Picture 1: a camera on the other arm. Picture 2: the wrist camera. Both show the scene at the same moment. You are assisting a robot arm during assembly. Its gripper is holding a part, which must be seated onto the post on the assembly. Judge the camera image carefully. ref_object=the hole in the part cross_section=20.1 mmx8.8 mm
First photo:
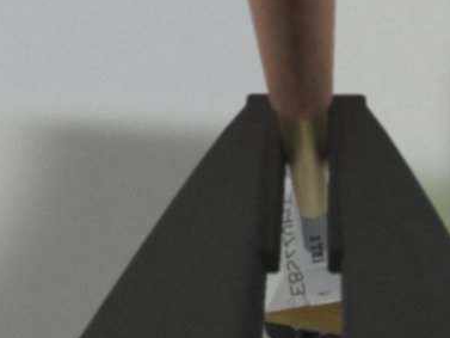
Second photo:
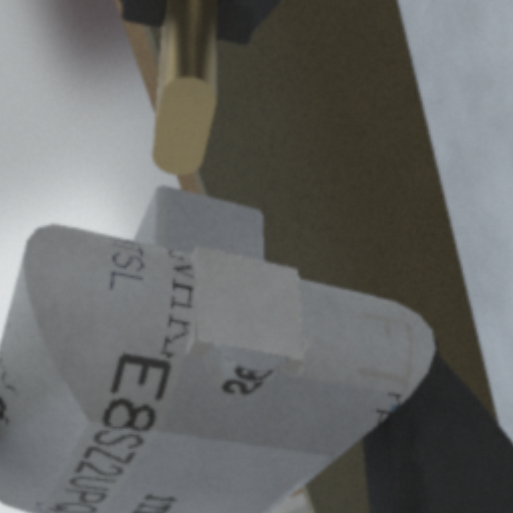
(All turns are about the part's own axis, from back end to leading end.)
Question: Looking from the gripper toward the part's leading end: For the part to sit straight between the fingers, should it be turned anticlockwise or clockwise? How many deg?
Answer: 18.9° anticlockwise

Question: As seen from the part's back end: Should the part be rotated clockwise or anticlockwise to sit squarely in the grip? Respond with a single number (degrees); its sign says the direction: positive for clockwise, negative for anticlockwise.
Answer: -18.9

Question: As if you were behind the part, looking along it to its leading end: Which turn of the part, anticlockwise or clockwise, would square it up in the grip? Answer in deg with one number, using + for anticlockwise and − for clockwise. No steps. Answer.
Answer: 18.9
